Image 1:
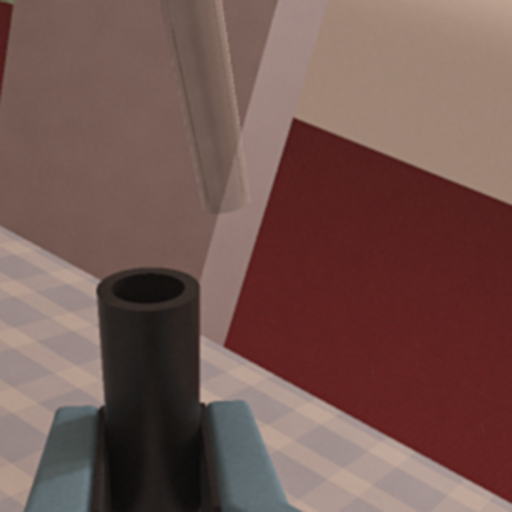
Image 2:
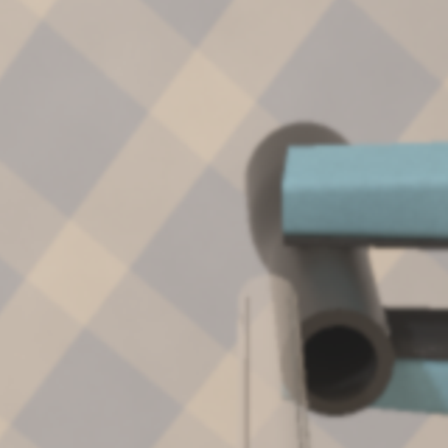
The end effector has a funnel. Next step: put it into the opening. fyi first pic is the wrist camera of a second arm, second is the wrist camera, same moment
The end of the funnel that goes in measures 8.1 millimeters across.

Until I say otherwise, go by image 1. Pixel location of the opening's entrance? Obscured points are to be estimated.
(148, 288)
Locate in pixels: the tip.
(226, 204)
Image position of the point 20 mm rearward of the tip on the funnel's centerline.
(198, 48)
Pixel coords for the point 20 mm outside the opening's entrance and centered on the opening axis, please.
(142, 133)
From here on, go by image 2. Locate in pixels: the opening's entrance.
(337, 363)
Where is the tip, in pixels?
(267, 300)
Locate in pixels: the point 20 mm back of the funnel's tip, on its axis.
(271, 405)
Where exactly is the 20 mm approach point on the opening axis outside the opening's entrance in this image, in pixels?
(350, 437)
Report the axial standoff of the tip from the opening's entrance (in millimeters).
7.9 mm
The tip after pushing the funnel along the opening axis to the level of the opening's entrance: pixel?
(264, 274)
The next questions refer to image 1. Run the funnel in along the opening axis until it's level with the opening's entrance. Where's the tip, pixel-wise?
(225, 259)
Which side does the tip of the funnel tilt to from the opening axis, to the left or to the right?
Right
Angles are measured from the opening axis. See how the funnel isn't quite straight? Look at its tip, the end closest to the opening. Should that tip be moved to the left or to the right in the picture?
Left
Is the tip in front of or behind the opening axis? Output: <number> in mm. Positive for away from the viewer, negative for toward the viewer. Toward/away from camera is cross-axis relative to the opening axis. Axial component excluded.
+9.2
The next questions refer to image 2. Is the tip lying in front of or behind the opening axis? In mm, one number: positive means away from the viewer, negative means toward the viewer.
-12.3
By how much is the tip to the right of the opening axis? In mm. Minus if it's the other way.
-6.9
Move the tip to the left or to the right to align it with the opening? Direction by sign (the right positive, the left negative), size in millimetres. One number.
+6.9
